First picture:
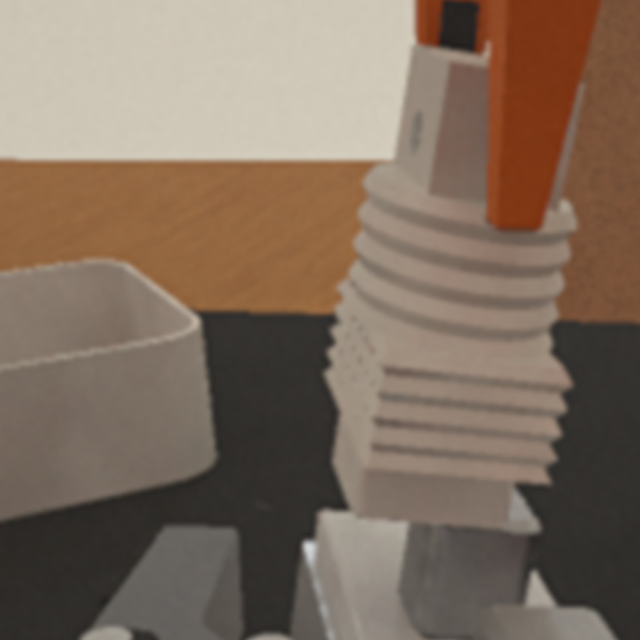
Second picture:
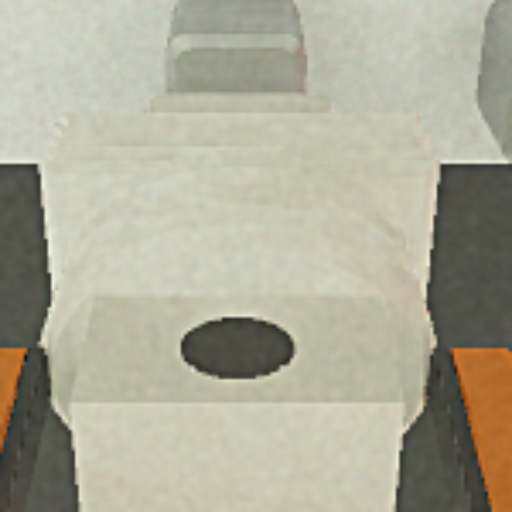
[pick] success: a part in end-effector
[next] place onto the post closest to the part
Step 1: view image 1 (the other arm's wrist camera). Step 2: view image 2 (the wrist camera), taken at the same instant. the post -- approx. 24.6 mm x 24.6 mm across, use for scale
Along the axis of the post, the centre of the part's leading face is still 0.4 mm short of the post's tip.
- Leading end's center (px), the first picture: [416, 493]
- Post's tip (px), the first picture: [478, 498]
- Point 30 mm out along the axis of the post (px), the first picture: [502, 366]
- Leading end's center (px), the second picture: [240, 181]
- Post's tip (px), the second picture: [235, 106]
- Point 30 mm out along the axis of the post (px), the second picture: [235, 176]
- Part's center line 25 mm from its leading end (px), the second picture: [239, 242]
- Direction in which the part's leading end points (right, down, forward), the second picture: [0.00, -0.52, 0.85]
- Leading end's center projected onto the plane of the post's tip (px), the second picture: [240, 180]
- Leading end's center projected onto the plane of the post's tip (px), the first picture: [416, 495]

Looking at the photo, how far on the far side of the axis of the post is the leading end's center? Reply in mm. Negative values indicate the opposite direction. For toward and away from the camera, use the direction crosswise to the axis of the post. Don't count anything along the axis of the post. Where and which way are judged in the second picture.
+13.9

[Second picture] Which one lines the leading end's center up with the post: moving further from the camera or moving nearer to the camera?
Nearer

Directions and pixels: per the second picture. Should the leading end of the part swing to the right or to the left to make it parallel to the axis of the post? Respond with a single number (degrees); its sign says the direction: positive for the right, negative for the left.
0

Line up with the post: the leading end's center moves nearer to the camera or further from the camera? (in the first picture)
Further

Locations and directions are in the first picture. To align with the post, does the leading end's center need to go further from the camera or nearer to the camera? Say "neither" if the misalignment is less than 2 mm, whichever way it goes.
Further

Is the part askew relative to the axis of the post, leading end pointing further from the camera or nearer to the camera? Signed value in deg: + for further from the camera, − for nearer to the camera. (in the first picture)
0
